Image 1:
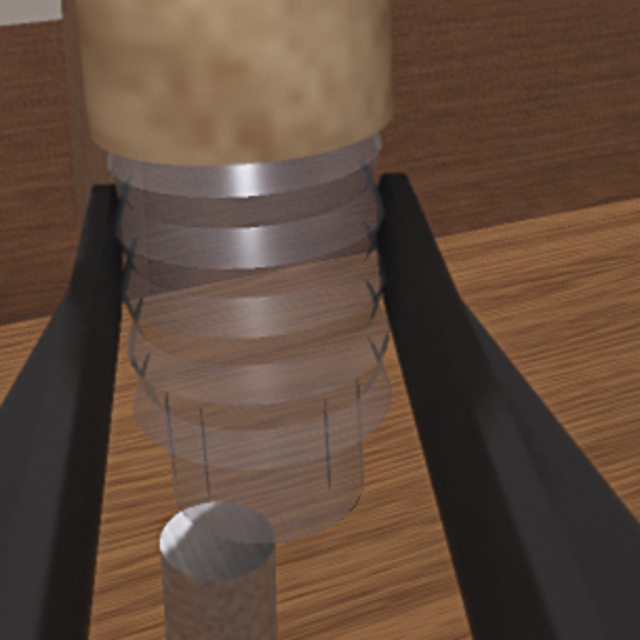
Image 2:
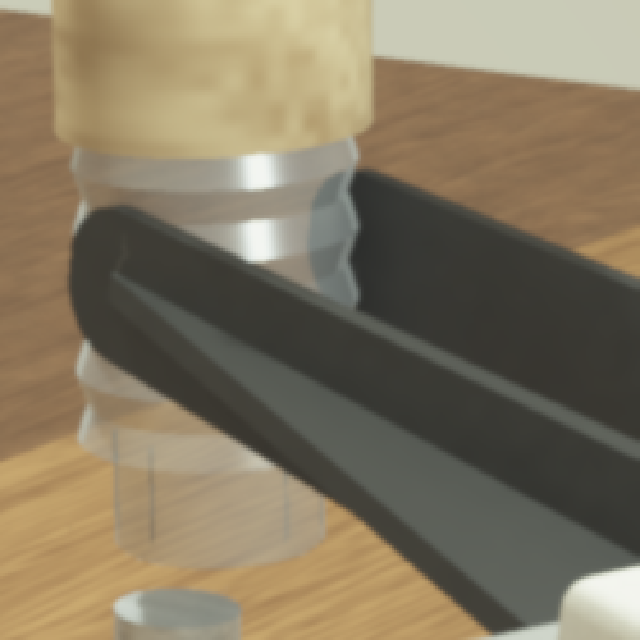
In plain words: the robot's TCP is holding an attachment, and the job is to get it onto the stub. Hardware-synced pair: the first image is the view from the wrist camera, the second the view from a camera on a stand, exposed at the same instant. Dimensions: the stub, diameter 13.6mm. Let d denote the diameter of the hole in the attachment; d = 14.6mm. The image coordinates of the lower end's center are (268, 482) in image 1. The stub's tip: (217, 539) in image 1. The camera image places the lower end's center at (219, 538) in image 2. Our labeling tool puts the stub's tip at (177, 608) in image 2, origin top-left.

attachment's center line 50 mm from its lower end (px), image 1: (237, 71)
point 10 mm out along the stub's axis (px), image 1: (214, 465)
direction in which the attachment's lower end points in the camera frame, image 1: [0.08, 0.97, 0.25]
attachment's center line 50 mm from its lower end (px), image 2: (212, 77)
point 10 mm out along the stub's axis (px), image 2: (180, 519)
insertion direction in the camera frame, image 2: [0.02, 0.93, 0.35]
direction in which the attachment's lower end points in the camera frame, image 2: [0.07, 0.93, 0.35]
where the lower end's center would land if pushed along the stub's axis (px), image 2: (217, 595)
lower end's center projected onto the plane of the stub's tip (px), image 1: (269, 529)

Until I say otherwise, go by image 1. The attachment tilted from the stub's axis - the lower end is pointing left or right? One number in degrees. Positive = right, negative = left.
2.3

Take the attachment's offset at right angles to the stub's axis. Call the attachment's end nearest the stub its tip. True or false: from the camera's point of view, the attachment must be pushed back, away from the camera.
False

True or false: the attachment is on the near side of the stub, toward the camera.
False

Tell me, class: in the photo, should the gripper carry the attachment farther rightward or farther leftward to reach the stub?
It should carry it farther leftward.

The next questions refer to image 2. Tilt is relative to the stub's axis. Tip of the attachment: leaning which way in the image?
Right

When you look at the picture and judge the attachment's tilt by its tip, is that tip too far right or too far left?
The tip is too far right.
